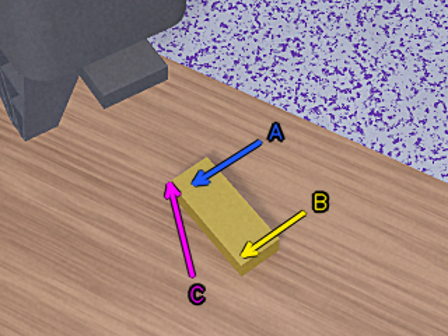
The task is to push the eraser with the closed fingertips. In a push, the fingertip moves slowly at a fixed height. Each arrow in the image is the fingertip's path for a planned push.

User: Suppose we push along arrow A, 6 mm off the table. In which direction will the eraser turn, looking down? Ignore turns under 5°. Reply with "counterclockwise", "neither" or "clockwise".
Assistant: counterclockwise
